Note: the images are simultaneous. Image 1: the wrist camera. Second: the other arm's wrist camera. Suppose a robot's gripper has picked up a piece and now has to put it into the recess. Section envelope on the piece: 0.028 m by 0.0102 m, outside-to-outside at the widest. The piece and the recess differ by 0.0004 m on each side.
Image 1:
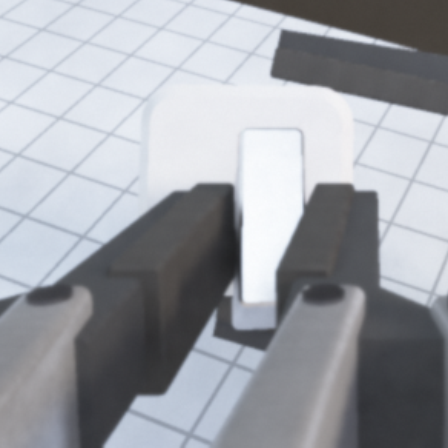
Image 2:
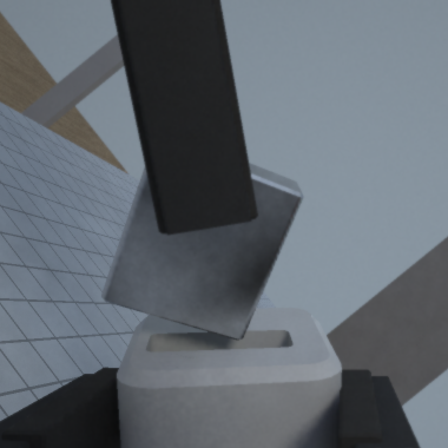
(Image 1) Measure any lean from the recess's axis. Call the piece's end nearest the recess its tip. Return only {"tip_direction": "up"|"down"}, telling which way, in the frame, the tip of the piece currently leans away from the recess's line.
{"tip_direction": "down"}
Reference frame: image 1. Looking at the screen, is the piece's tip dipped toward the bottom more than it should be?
Yes
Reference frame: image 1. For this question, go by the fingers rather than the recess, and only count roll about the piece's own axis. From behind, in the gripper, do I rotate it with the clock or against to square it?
with
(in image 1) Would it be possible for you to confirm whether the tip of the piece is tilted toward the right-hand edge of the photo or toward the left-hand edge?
It is tilted toward the left-hand edge.
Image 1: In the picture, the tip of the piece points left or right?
left
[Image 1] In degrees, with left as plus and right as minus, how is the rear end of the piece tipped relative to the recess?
-9.1°
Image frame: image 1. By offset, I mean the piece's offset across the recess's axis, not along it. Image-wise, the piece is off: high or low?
Low
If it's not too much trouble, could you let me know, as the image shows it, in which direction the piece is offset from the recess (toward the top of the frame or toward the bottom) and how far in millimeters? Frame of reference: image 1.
Toward the bottom of the frame, 8.9 mm
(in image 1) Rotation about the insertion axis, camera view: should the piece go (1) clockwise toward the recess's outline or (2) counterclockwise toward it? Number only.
1
